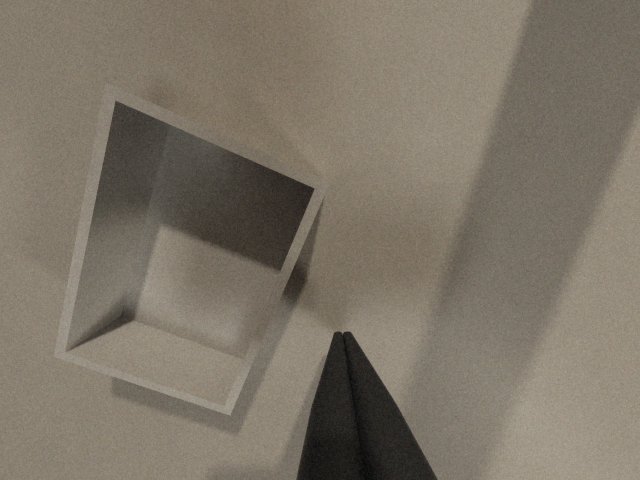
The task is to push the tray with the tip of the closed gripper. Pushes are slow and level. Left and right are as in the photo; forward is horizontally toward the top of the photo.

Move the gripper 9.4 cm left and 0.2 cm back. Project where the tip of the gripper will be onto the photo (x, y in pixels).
(152, 347)

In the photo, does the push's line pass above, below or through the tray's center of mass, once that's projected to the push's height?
Below it

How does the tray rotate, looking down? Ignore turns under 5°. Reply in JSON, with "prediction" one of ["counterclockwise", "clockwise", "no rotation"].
{"prediction": "clockwise"}

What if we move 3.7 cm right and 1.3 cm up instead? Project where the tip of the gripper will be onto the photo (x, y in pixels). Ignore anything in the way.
(429, 365)

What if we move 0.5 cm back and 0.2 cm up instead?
(341, 355)

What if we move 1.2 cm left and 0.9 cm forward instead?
(317, 328)
